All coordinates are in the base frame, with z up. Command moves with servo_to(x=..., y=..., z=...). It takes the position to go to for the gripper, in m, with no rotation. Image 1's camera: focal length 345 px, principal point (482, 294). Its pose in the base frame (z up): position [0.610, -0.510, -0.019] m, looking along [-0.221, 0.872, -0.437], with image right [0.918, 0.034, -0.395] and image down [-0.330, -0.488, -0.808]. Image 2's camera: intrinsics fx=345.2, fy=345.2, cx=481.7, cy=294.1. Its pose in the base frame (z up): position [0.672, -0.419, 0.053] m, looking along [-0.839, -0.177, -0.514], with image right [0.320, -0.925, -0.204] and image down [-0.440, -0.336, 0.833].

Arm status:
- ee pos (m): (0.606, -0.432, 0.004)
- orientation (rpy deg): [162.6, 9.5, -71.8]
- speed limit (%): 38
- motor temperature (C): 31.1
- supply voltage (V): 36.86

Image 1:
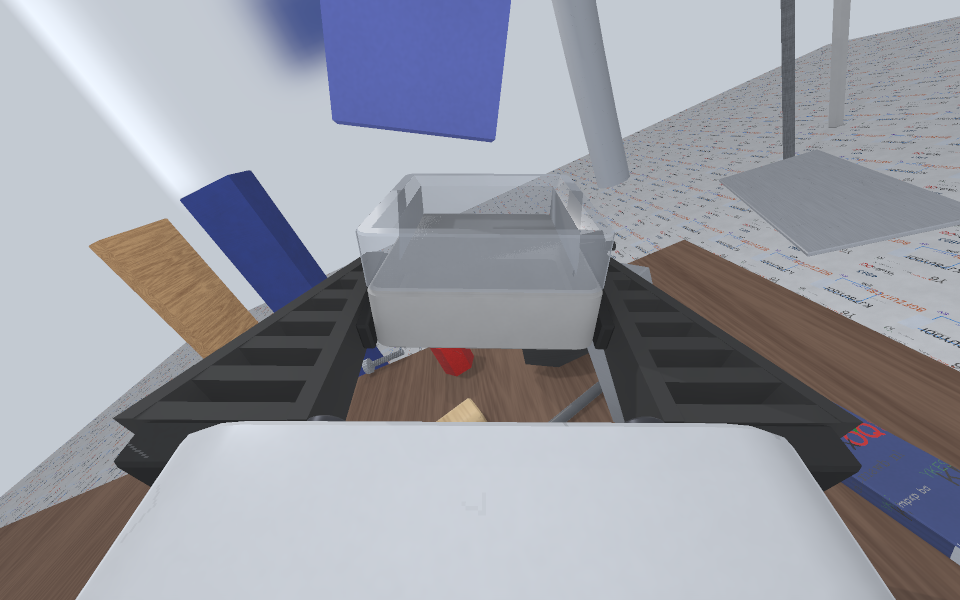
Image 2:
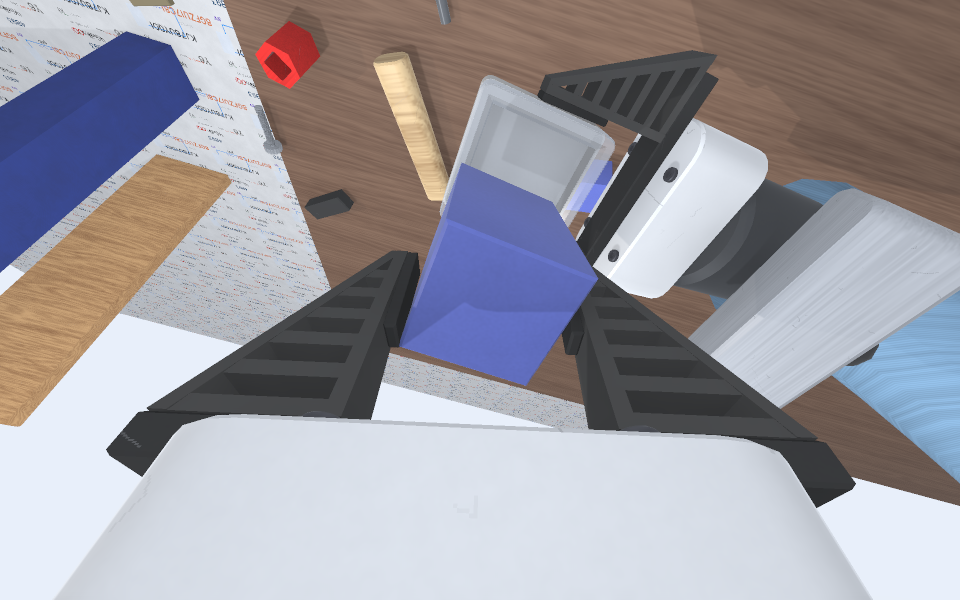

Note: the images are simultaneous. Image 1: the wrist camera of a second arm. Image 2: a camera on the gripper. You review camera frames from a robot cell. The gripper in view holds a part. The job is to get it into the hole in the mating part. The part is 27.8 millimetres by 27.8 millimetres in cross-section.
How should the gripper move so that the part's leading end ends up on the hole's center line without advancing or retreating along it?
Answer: servo_to(x=0.617, y=-0.438, z=-0.001)
